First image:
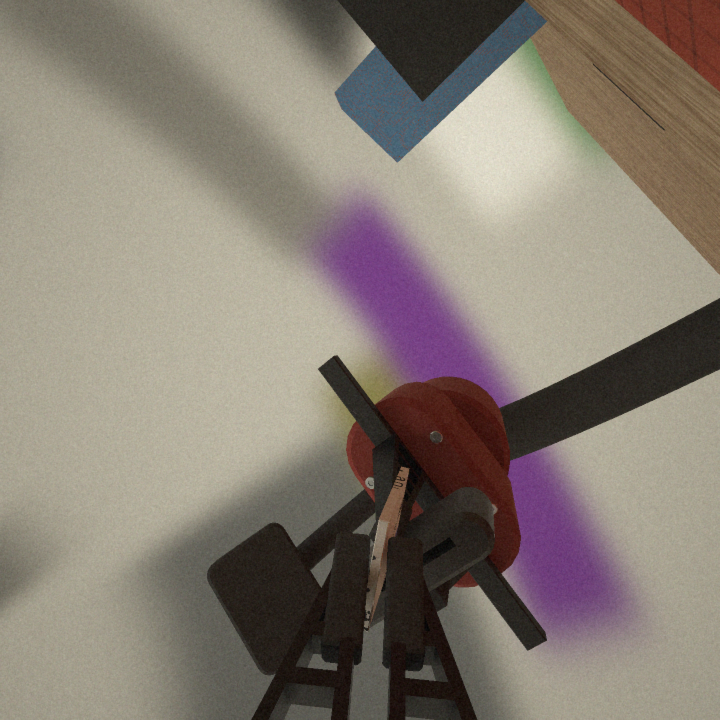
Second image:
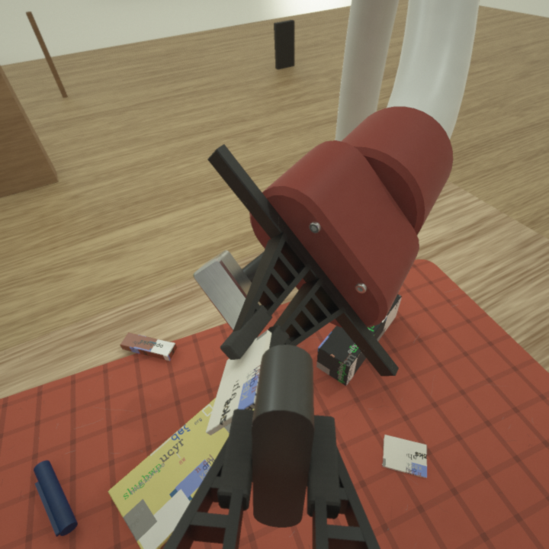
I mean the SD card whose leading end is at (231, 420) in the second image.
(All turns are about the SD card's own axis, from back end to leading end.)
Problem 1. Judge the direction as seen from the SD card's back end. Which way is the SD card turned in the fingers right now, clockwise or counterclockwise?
Clockwise
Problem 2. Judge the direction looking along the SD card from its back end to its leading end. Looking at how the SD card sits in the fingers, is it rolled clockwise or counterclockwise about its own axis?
Clockwise
